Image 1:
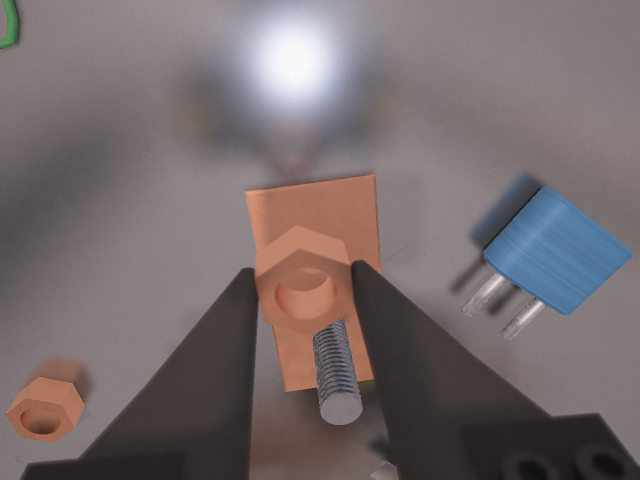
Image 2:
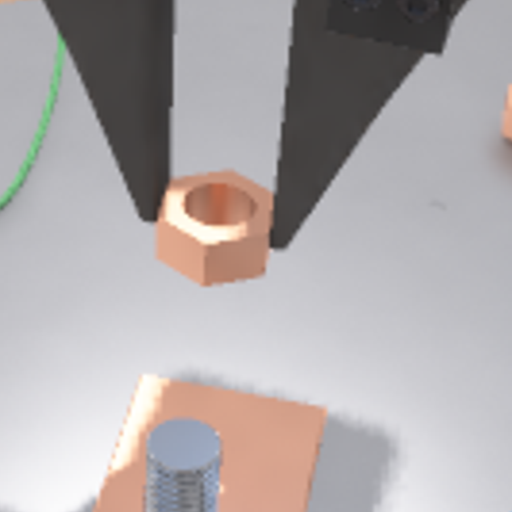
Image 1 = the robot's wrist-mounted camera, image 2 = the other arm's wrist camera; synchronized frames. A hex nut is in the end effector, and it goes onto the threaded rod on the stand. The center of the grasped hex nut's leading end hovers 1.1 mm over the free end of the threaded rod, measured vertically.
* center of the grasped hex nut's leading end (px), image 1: (302, 268)
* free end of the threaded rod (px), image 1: (341, 410)
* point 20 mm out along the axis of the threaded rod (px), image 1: (352, 476)
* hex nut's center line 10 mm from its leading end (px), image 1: (306, 293)
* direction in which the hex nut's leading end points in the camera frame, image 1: [-0.10, -0.48, 0.87]
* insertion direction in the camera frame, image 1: [-0.08, -0.46, 0.88]
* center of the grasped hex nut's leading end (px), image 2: (215, 249)
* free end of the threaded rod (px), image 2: (184, 443)
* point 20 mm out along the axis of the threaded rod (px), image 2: (188, 347)
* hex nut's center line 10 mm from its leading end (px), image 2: (218, 205)
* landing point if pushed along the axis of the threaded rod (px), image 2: (215, 253)
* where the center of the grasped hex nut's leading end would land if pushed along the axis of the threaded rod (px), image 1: (302, 265)

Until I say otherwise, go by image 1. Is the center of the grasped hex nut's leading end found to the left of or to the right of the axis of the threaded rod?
left

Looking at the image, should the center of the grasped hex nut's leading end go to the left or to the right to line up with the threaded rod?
right

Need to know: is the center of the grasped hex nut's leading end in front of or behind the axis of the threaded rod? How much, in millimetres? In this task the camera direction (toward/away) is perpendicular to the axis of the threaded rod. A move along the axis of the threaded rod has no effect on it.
47 mm in front

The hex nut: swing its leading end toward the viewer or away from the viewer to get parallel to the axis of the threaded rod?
away

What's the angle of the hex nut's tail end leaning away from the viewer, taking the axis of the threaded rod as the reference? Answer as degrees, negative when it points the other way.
2

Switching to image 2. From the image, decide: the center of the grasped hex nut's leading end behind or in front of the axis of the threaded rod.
behind

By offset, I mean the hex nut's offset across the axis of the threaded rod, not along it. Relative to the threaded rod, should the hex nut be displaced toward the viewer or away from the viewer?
Toward the viewer

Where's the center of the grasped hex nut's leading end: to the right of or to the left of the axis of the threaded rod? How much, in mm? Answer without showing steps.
3 mm right
